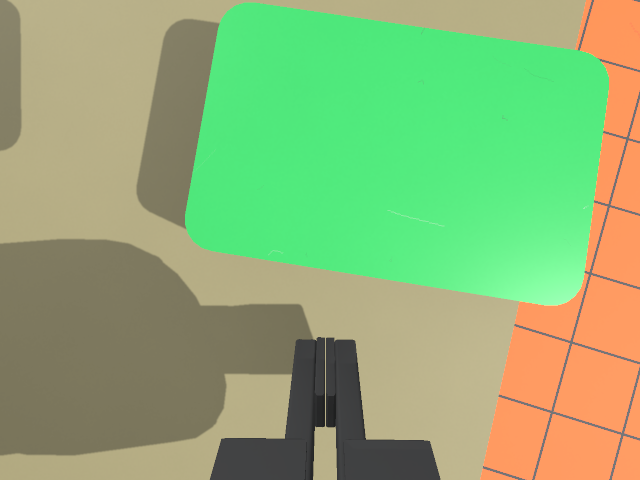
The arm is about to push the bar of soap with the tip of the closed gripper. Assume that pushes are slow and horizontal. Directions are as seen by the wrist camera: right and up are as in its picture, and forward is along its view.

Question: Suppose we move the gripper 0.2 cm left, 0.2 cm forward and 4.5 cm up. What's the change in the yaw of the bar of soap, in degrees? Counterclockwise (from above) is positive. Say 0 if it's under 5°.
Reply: -20

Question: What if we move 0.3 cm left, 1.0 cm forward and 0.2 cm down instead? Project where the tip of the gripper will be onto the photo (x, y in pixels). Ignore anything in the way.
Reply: (315, 348)
